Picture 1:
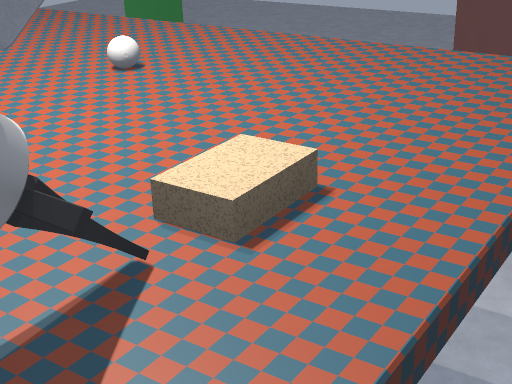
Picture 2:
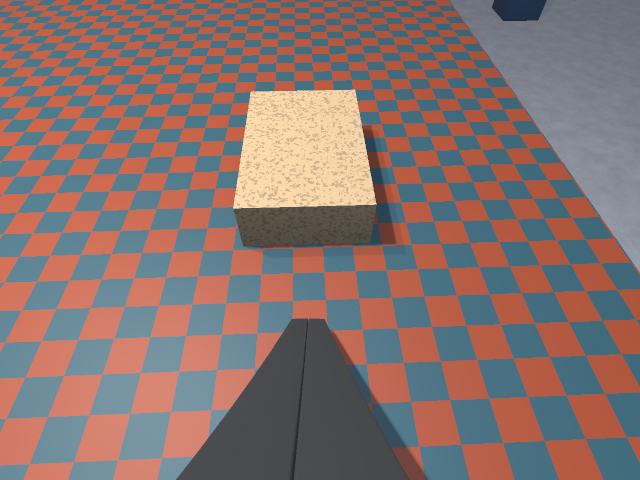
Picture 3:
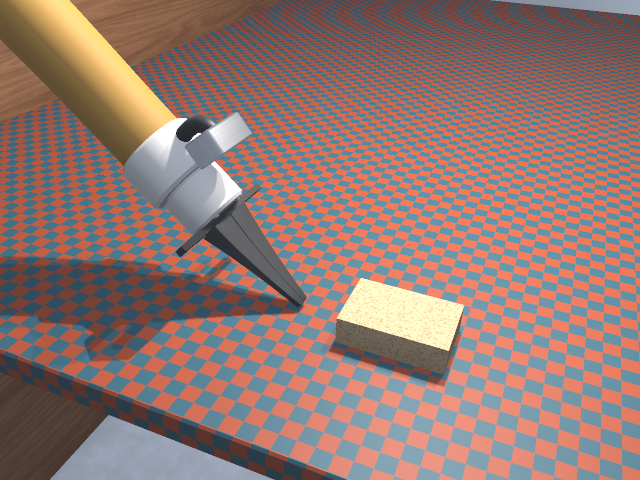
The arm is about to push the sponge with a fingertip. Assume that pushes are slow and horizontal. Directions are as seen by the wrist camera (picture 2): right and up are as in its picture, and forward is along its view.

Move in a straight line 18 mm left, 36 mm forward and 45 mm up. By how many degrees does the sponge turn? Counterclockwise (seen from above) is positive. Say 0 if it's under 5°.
-7

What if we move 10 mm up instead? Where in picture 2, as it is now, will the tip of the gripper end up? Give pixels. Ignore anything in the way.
[308, 298]

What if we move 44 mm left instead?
[196, 323]
